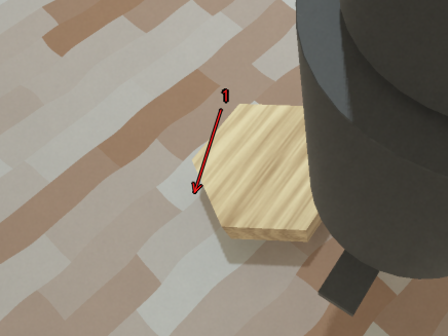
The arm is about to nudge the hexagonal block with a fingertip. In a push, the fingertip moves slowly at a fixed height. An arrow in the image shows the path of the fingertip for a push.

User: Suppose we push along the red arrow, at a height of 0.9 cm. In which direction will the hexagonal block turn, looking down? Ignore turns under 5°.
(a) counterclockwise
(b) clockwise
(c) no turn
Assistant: a
